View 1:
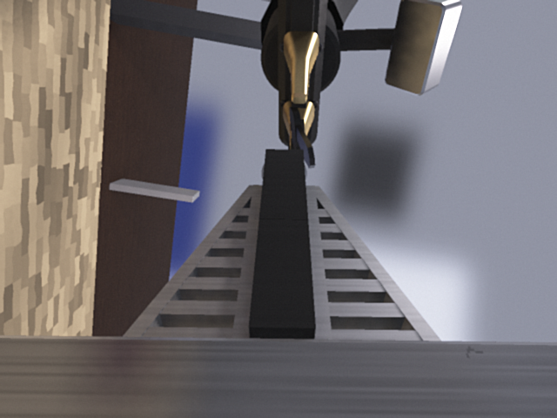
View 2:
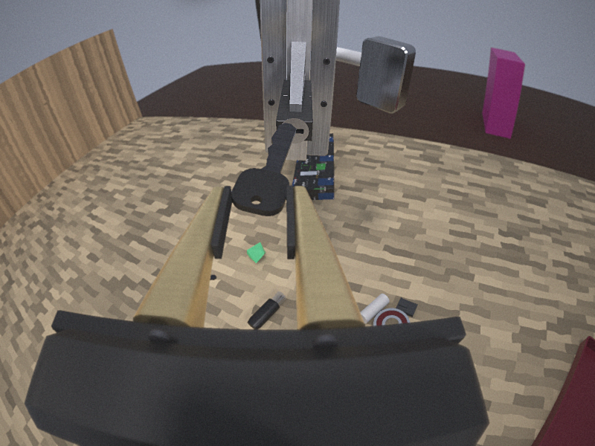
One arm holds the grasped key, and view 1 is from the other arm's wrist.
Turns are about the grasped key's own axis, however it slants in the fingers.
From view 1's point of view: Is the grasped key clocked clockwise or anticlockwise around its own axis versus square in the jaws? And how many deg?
Anticlockwise, 5°
